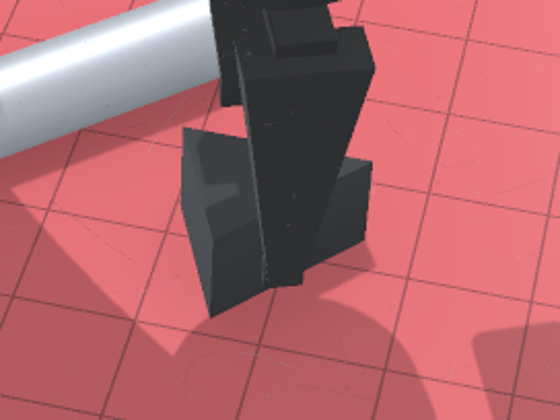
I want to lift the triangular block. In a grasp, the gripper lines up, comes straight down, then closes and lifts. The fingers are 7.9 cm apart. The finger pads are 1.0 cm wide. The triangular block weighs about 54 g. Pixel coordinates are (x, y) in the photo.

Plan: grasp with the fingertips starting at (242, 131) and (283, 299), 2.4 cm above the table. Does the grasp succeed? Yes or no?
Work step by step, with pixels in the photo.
Way in: clear.
The fingers overlap it by 1.4 cm from their tips.
Width at the pads: 3.8 cm
Once gripped, the pads press on it about 25° from head-on.
Weight: about 54 g
Center of mass: (254, 215), 0.2 cm horizontally from the middle of where it's gripped
The pads can hold that.
Answer: Yes
